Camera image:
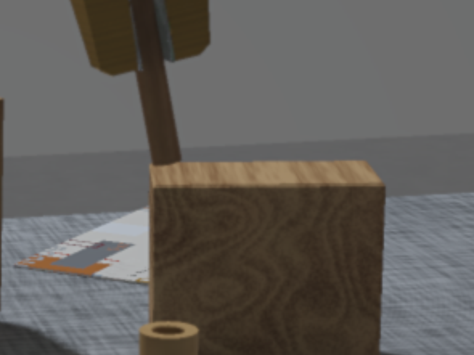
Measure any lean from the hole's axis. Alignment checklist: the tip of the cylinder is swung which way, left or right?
right
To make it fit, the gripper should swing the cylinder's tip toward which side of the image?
Left
